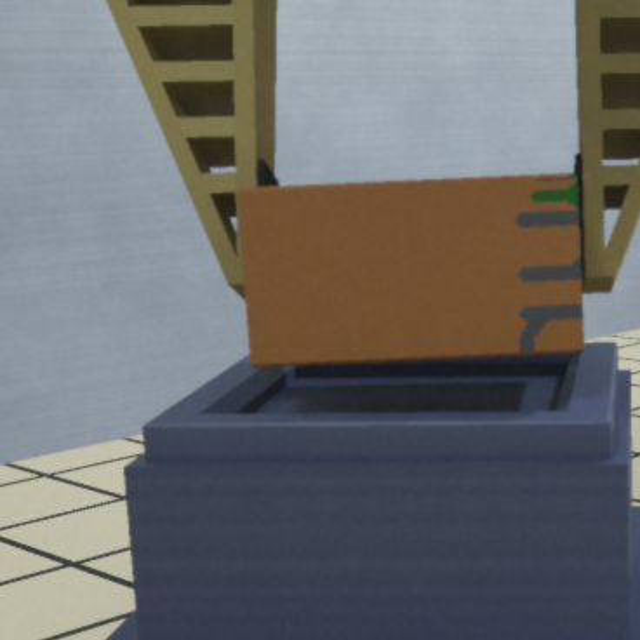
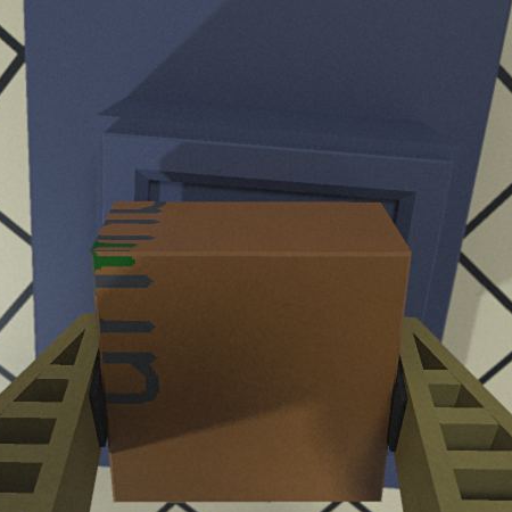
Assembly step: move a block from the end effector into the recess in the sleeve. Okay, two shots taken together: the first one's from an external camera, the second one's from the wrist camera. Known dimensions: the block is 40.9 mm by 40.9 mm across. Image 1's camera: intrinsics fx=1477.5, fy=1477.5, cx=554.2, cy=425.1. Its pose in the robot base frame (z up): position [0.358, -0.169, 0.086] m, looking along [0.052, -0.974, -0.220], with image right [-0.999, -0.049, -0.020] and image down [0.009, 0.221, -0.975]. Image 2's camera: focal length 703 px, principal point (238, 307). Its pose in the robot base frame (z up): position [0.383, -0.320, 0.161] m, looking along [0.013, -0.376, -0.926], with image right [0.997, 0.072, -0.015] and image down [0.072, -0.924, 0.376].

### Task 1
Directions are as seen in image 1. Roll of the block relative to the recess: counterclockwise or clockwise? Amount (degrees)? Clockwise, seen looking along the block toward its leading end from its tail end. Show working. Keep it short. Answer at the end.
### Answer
Across its leading end, its midline runs from (282, 350) to (576, 337)
Matched to the recess, that would run from (284, 349) to (576, 338)
So it's rolled about 4° counterclockwise
=> Counterclockwise, 4°
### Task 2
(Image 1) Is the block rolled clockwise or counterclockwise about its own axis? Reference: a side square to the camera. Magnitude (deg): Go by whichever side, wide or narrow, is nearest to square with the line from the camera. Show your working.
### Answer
Across its leading end, its midline runs from (282, 350) to (576, 337)
Square to the camera, that would run from (280, 351) to (575, 336)
So it's rolled about 4° clockwise
=> Clockwise, 4°
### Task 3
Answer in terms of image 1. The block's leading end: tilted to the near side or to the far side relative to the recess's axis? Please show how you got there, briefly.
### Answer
If it were straight, the block would be seen about 81° from end-on
It's seen about 84° from end-on
Its tail end leans 84 - 81 = 3° to the far side, so its leading end points to the near side
=> Near side
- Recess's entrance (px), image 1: (409, 377)
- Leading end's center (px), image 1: (429, 344)
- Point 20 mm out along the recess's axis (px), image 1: (403, 230)
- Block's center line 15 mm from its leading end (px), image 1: (422, 233)
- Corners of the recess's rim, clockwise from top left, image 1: (218, 410), (294, 352), (568, 350), (552, 408)
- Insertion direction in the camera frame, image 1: [0.02, 0.98, 0.22]
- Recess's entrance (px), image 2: (263, 310)
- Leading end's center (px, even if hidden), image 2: (246, 319)
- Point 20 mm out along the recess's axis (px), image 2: (265, 362)
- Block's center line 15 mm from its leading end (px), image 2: (248, 364)
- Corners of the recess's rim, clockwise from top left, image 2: (147, 182), (402, 202), (364, 422), (140, 405)
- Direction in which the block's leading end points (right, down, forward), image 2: [-0.01, -0.44, 0.90]
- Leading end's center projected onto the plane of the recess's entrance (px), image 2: (246, 308)
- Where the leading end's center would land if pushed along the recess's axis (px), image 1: (430, 377)
